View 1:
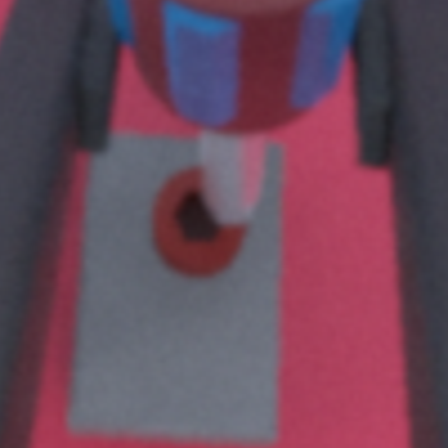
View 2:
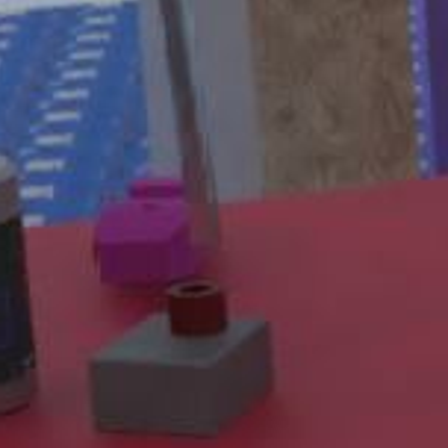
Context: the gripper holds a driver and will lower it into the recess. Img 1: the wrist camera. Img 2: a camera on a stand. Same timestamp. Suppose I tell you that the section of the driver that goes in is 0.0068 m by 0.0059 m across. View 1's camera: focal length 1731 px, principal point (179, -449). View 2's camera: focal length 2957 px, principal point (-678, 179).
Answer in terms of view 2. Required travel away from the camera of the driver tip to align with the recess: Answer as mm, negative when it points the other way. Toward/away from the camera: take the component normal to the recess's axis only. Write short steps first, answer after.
Leading end at (207, 244), recess at (195, 288)
Gap along the axis ≈ 9.8 mm
Pushed straight in, it lands at (211, 288)
Its miss has a component of 0.9 px toward the camera
Scale that way ≈ 1.16 px/mm
Offset = 0.9 / 1.16 = 0.8 mm
So: 0.8

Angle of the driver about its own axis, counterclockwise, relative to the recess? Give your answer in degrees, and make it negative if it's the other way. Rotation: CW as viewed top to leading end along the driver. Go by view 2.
6

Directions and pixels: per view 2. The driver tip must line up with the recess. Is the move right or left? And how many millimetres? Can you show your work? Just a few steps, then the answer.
Leading end at (207, 244), recess at (195, 288)
Gap along the axis ≈ 9.8 mm
Pushed straight in, it lands at (211, 288)
Its miss has a component of 16.0 px right
Scale that way ≈ 4.78 px/mm
Offset = 16.0 / 4.78 = 3.3 mm
So: Left, 3.3 mm

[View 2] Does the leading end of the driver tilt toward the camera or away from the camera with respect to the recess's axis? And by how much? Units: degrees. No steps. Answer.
Toward, 1°

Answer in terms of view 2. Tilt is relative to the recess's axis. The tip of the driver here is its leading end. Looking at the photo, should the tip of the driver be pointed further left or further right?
It should be pointed further left.

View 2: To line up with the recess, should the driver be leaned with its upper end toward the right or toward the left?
Its upper end should be leaned toward the right.
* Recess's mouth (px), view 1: (200, 216)
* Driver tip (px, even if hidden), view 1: (230, 199)
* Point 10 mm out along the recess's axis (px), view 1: (203, 201)
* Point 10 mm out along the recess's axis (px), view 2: (191, 244)
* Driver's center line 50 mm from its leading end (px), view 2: (177, 19)
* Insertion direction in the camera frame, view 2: [0.14, 0.97, 0.19]
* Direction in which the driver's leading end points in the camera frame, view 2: [0.18, 0.97, 0.16]
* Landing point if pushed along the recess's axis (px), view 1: (226, 213)

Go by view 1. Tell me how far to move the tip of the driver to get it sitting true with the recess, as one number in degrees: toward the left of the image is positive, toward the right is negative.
3°

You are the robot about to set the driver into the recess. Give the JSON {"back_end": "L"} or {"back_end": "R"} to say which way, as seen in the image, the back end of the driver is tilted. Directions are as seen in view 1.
{"back_end": "L"}
